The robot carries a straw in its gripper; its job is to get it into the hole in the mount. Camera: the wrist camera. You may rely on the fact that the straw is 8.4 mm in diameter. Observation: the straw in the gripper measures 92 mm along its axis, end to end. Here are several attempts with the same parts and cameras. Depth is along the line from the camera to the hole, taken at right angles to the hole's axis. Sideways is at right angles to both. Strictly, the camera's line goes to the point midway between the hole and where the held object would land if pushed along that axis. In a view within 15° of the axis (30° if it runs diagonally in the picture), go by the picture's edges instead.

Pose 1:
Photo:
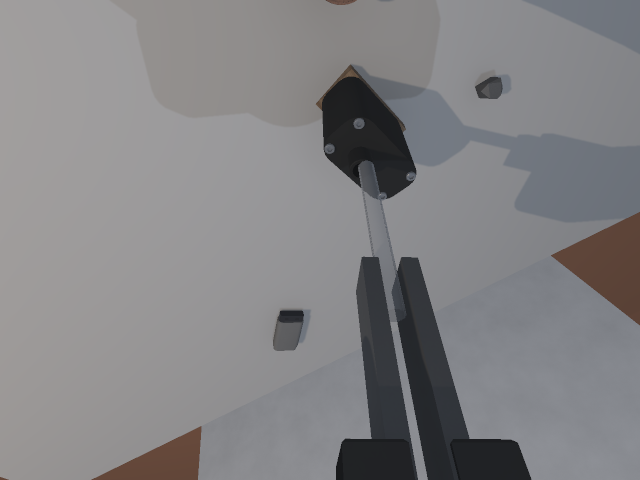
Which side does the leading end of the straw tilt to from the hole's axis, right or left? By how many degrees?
0 degrees
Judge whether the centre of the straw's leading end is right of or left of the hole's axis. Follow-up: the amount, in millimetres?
right, 3 mm
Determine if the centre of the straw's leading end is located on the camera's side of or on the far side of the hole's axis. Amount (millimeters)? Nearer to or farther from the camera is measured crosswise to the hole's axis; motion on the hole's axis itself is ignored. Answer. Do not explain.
camera's side, 2 mm
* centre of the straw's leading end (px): (366, 167)
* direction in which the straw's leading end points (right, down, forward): [0.00, -0.69, 0.72]
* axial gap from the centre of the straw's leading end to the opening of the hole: 1 mm

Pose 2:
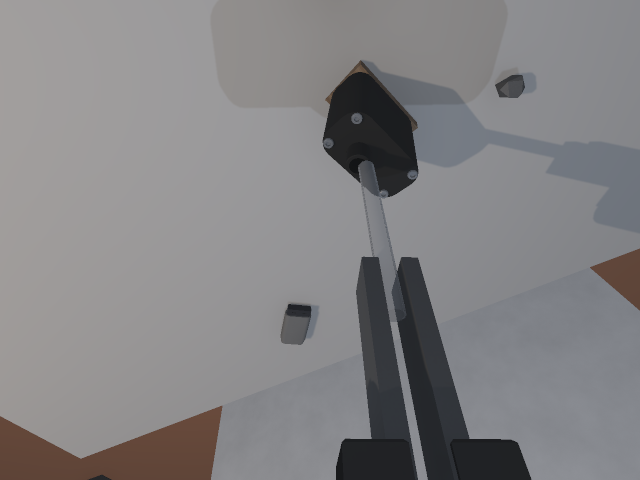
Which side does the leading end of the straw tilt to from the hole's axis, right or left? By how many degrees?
left, 7 degrees
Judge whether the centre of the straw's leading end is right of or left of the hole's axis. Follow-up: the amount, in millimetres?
right, 4 mm
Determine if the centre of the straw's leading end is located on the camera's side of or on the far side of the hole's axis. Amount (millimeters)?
0 mm
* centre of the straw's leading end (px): (366, 167)
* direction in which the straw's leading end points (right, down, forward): [0.00, -0.69, 0.72]
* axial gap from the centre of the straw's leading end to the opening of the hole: 1 mm

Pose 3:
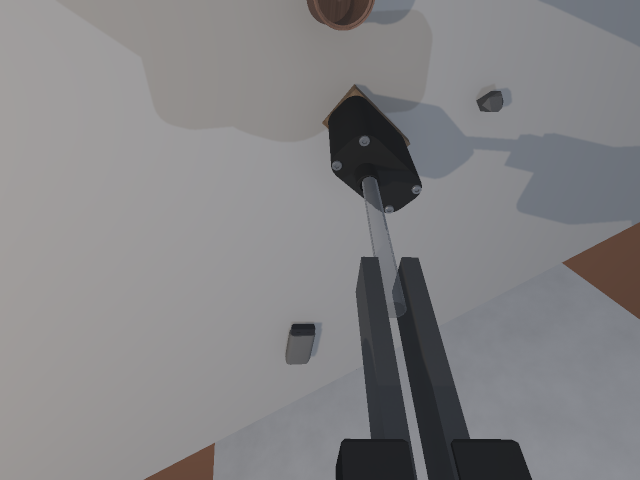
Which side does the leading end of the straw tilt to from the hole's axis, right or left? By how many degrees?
0 degrees
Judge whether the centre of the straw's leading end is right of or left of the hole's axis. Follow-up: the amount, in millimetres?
right, 1 mm
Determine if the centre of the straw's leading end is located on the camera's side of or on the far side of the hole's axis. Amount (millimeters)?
camera's side, 2 mm
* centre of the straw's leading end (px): (369, 183)
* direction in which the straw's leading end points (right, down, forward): [0.03, -0.58, 0.81]
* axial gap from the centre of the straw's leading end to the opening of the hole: 1 mm

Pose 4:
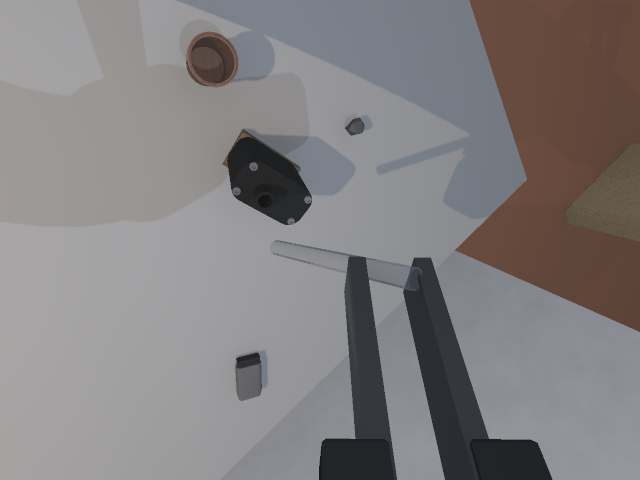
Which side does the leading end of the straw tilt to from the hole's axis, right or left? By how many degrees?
left, 28 degrees
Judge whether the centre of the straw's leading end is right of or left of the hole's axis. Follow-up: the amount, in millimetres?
left, 2 mm
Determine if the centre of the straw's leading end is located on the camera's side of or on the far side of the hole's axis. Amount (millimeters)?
far side, 1 mm
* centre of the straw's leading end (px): (276, 247)
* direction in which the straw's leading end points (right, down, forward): [-0.61, -0.08, 0.79]
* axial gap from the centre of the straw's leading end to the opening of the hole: 55 mm

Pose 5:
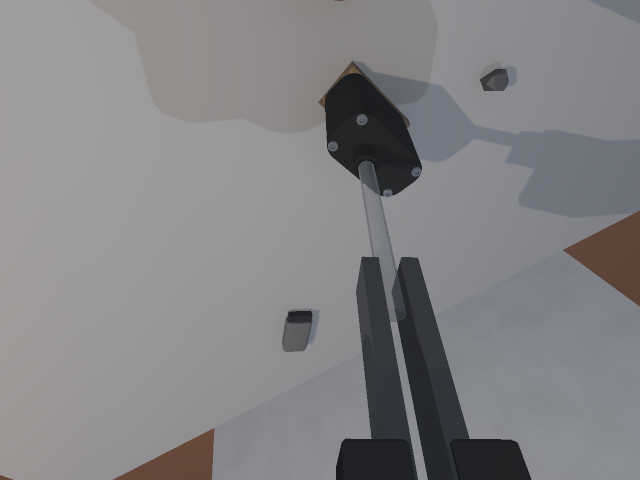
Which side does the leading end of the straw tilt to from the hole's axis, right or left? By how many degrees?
0 degrees
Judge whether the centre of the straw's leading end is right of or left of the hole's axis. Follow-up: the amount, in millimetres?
0 mm
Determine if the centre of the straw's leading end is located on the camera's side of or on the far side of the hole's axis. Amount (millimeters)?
0 mm
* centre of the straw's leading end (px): (366, 167)
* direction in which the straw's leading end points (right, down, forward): [0.00, -0.69, 0.72]
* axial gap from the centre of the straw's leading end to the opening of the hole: 0 mm

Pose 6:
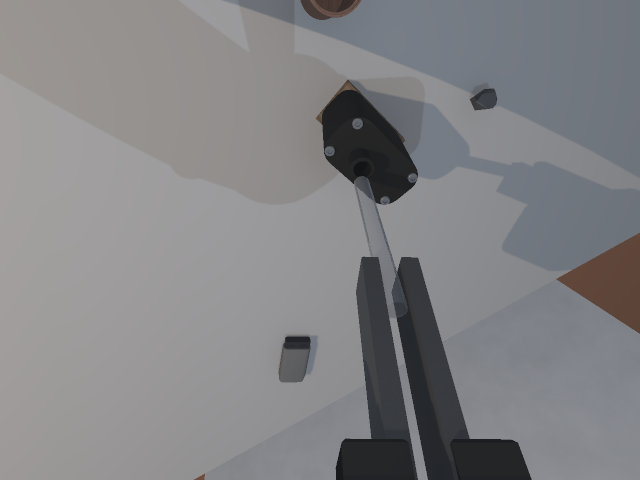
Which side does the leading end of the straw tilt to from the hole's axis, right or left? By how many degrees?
left, 1 degree
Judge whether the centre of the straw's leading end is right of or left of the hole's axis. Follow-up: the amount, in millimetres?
left, 2 mm
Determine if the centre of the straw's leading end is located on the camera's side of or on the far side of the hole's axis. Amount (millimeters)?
far side, 8 mm
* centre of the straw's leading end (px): (361, 182)
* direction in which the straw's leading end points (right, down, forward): [-0.02, -0.58, 0.81]
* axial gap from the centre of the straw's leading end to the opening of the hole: 1 mm

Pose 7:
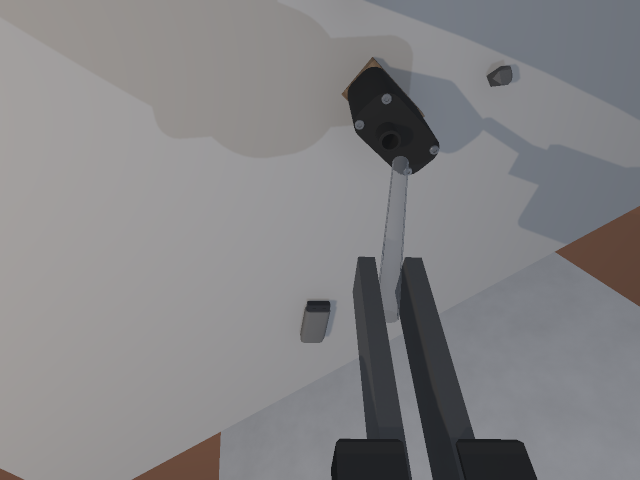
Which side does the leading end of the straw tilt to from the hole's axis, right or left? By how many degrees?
right, 15 degrees
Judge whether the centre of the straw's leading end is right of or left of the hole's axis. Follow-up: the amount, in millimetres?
right, 1 mm
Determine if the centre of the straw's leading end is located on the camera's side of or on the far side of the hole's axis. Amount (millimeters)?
camera's side, 2 mm
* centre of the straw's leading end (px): (400, 162)
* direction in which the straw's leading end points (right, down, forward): [0.21, -0.71, 0.67]
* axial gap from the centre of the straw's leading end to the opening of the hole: 30 mm

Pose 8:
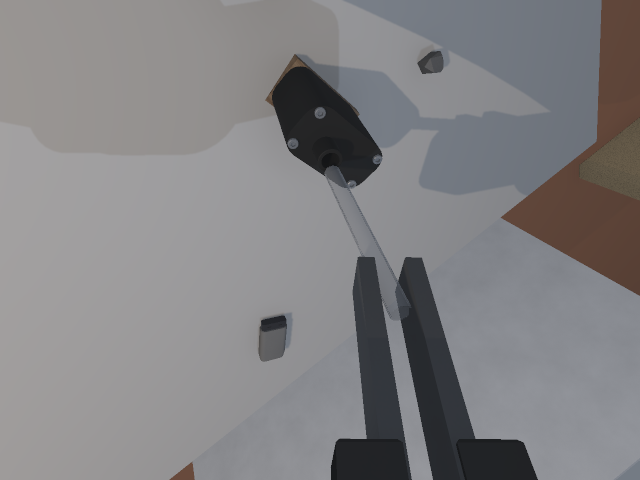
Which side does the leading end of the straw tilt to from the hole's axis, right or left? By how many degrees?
left, 1 degree
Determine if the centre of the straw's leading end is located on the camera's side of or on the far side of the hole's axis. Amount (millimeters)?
far side, 7 mm
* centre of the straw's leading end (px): (332, 172)
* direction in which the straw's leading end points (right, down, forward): [-0.23, -0.65, 0.72]
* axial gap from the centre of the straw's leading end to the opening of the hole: 1 mm
